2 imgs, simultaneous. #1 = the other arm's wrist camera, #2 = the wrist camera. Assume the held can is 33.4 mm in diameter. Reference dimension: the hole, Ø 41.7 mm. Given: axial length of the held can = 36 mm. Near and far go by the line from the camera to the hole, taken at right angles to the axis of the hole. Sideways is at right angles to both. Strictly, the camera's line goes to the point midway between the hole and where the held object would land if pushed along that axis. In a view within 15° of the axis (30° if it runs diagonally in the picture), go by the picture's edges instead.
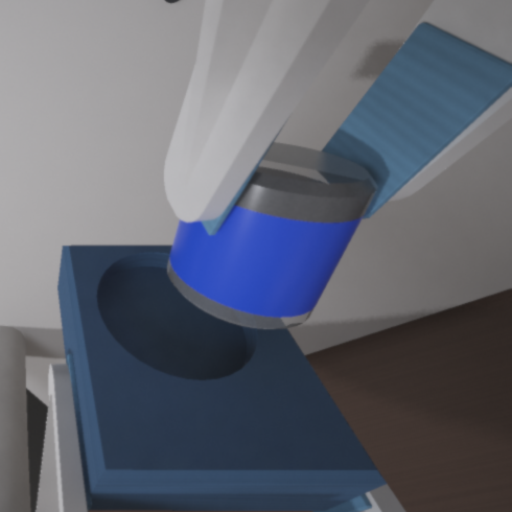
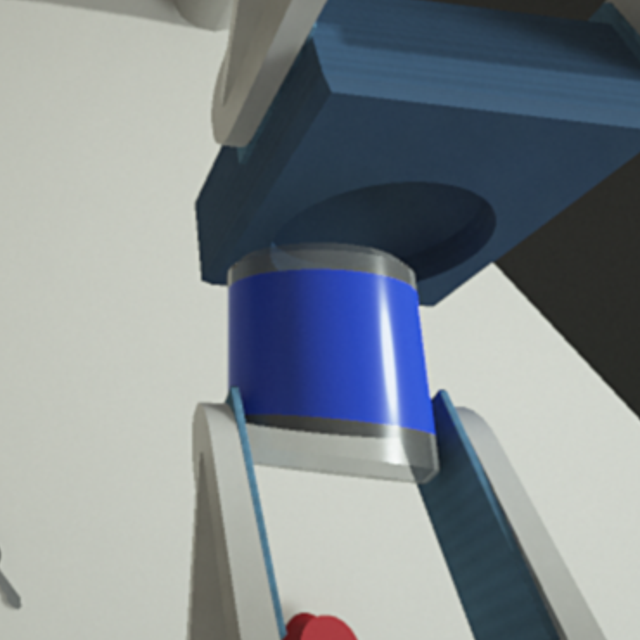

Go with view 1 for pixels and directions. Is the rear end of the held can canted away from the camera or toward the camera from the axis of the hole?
Away
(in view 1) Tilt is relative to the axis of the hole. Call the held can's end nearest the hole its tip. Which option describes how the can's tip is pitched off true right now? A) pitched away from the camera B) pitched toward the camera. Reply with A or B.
B
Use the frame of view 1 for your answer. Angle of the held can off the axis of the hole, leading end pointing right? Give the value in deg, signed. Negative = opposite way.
7
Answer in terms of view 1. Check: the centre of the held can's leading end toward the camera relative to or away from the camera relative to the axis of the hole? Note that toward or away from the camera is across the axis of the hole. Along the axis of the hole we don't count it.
Away
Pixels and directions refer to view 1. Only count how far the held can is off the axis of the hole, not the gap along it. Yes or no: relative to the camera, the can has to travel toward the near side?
Yes
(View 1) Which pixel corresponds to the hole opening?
(173, 306)
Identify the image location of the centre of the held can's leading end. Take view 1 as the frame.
(231, 288)
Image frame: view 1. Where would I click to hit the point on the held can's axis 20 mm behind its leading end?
(257, 222)
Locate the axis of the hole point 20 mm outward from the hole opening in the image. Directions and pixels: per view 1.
(196, 256)
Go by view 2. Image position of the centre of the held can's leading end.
(315, 268)
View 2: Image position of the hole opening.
(377, 243)
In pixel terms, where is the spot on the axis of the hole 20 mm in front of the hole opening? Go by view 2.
(405, 337)
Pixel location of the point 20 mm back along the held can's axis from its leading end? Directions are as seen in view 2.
(322, 374)
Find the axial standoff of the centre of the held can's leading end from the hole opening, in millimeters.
6.8
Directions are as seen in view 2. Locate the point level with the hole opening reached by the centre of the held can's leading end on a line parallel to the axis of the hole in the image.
(309, 238)
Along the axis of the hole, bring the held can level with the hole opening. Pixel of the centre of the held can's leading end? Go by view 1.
(222, 304)
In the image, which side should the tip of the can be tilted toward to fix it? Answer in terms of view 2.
Left
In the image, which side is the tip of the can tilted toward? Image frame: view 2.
Right
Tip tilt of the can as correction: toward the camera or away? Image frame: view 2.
As correction, the tip should be tilted 10° away from the camera.
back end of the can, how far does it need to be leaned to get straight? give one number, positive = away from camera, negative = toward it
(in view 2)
-10°
